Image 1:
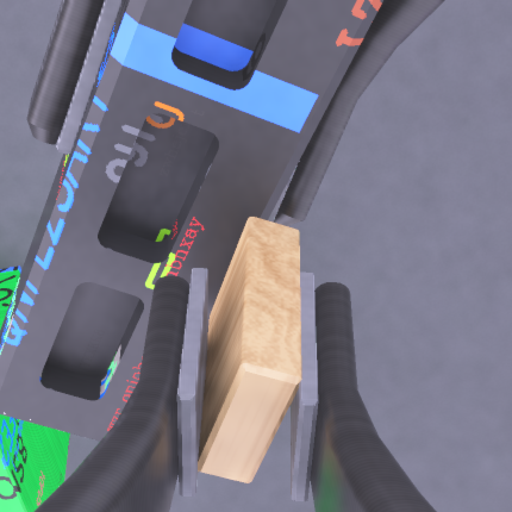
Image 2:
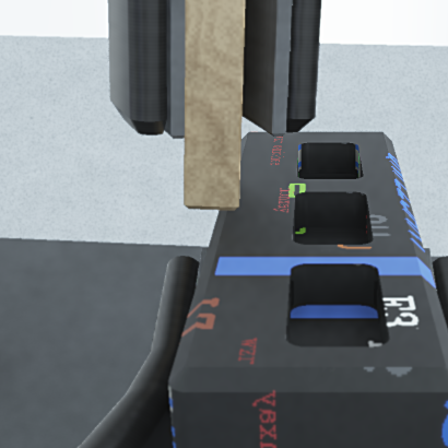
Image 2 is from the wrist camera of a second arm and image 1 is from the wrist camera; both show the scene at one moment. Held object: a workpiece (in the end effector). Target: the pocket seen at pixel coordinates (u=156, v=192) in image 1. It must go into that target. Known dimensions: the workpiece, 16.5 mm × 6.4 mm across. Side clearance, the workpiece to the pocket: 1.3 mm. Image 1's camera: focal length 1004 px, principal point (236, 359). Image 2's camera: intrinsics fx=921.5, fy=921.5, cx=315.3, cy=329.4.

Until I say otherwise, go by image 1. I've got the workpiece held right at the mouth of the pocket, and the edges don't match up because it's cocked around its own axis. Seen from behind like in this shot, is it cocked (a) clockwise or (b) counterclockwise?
b
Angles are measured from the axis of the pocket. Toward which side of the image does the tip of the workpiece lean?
Right
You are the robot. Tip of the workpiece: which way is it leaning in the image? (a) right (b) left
a
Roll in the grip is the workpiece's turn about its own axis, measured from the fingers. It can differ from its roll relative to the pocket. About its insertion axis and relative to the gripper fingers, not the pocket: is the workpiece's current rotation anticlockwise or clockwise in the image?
clockwise
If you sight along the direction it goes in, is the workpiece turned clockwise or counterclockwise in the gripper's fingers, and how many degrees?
Clockwise, 17 degrees
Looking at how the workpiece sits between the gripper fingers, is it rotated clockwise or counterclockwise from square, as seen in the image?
Clockwise
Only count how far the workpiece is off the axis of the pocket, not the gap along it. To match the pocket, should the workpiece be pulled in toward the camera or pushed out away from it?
Pulled in
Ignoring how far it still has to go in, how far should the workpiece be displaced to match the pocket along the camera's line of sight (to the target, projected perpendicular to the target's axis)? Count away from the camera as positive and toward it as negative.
-11.0 mm
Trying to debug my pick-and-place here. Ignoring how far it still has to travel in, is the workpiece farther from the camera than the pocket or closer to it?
Farther
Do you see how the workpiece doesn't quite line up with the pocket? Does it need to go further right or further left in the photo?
It needs to go further left.
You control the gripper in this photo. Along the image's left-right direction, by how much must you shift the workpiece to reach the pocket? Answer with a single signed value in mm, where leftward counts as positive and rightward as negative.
+11.3 mm
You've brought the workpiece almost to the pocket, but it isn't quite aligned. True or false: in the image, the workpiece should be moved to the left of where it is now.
True
